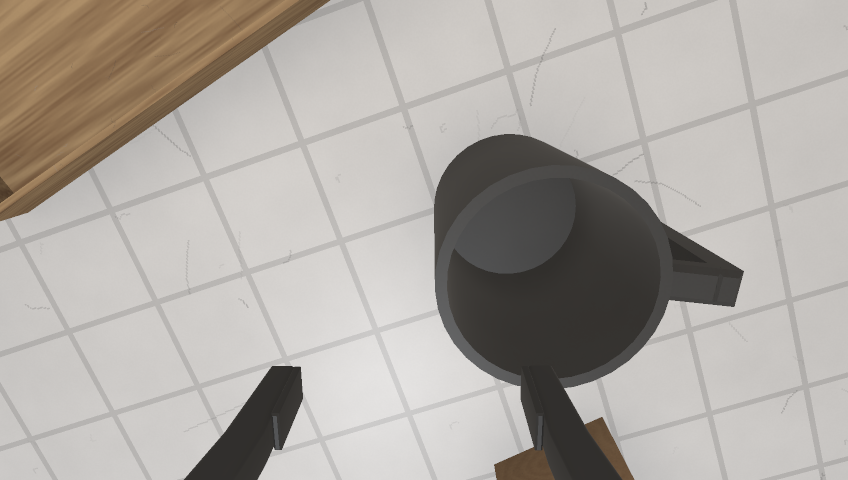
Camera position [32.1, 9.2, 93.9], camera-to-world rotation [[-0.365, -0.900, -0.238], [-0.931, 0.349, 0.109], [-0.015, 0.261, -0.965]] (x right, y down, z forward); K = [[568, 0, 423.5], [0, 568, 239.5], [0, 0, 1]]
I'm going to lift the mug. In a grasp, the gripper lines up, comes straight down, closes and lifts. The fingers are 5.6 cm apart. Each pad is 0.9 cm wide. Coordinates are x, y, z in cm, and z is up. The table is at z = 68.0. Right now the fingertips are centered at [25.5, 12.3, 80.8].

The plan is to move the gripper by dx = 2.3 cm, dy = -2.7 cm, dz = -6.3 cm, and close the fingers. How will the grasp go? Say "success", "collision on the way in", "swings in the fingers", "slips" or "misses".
success

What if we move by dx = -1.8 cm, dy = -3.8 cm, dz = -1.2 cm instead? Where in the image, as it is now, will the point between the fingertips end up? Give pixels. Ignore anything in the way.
[563, 370]

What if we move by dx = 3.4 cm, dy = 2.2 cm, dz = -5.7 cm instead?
[321, 237]

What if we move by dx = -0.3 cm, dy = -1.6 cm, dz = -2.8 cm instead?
[468, 325]

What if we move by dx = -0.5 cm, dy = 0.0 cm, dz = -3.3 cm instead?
[420, 341]
